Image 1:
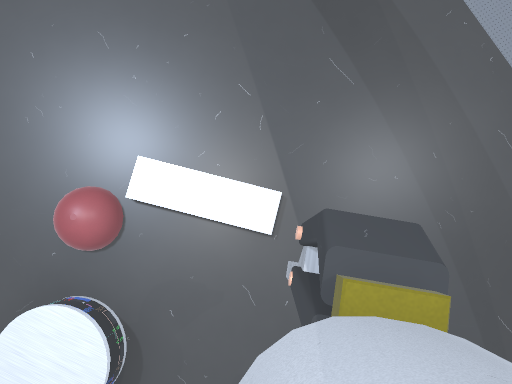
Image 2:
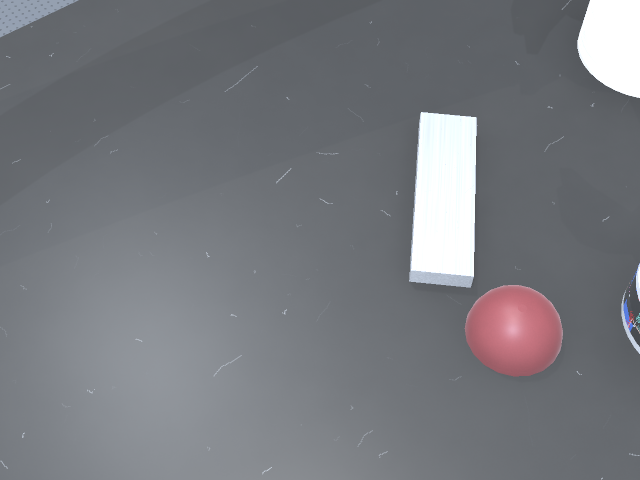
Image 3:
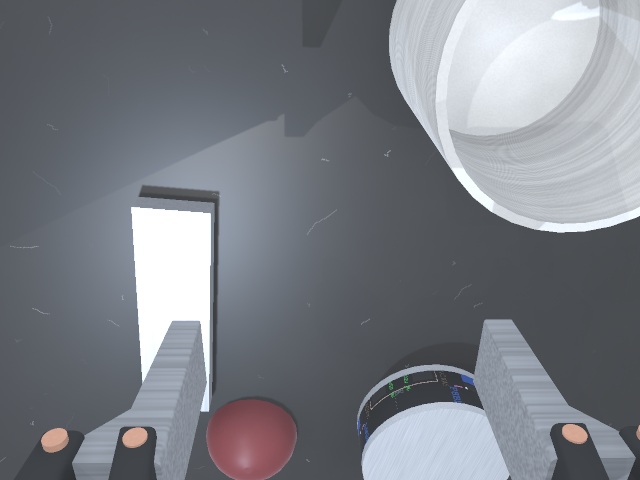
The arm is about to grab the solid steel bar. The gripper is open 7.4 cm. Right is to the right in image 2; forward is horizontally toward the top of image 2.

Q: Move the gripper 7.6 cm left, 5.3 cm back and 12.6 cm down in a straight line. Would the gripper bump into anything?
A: No.
